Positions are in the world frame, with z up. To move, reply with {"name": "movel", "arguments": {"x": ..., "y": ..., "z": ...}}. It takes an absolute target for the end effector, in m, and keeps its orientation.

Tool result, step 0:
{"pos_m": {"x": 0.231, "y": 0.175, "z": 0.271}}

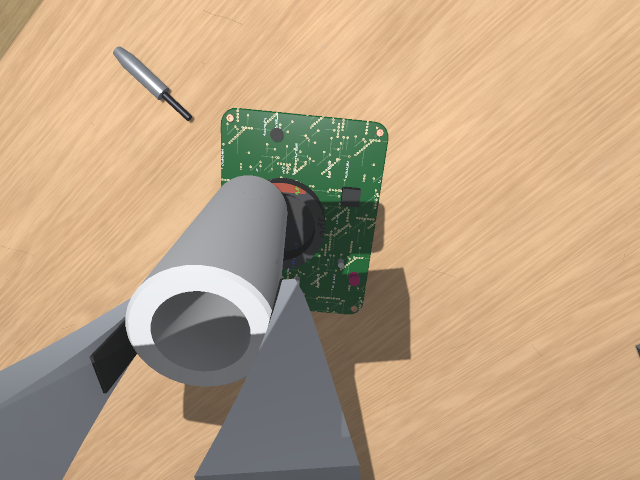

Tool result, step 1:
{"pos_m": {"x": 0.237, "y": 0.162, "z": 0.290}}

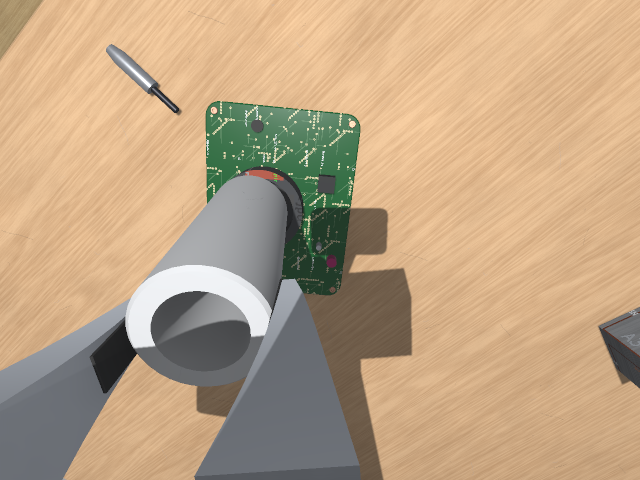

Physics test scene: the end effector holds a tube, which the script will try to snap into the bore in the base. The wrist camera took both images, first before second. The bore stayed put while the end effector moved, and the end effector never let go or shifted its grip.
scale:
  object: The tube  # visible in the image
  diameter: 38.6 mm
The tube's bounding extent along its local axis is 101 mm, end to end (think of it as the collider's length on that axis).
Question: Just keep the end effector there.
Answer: {"name": "movel", "arguments": {"x": 0.237, "y": 0.162, "z": 0.290}}
